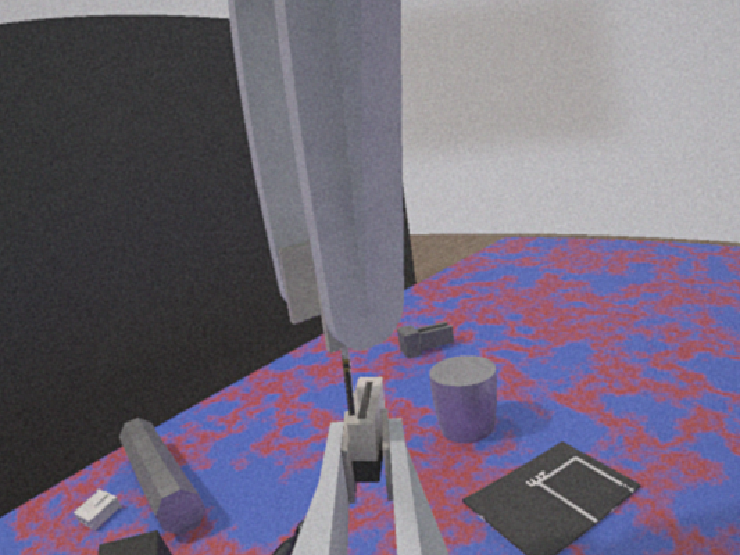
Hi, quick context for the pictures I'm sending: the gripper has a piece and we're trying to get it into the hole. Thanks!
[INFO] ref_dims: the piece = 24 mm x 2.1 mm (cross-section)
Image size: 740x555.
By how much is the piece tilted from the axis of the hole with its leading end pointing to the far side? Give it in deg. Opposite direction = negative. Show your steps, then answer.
If it were straight, the piece would be seen about 61° from end-on
It's seen about 60° from end-on
Its rear end leans 61 - 60 = 1° to the near side, so its leading end points to the far side
=> 1

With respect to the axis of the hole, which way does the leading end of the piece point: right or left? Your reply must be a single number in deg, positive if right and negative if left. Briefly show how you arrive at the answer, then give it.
Leading end at x=350, y=396
10 mm back along its center line: x=347, y=368
If it were straight, that would be at x=347, y=368
The difference has a component of 0.1 px left
At about 3.24 px/mm, that's 0.1 / 3.24 = 0.0 mm
Its rear end leans asin(0.0 / 10) = 0° that way
=> 0

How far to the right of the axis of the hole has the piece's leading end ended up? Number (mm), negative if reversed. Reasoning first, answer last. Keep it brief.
Leading end at x=350, y=396, hole at x=365, y=398
Gap along the axis ≈ 2.8 mm
Pushed straight in, it lands at x=351, y=403
Its miss has a component of 14.4 px left
Scale that way ≈ 3.1 px/mm
Offset = 14.4 / 3.1 = 4.6 mm
=> -4.6

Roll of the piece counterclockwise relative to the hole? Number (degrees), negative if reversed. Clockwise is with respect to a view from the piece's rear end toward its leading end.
11

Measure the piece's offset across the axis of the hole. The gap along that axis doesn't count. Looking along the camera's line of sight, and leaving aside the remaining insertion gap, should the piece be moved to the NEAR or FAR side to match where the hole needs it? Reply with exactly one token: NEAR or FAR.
FAR

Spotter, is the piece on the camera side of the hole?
Yes

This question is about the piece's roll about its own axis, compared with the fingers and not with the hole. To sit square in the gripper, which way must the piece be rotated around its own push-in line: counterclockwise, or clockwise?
It must be rotated counterclockwise, by 30 degrees.
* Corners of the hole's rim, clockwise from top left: x=366, y=381, x=373, y=381, x=364, y=418, x=356, y=418
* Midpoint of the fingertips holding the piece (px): x=341, y=324
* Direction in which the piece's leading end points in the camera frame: [0.05, 0.93, 0.35]
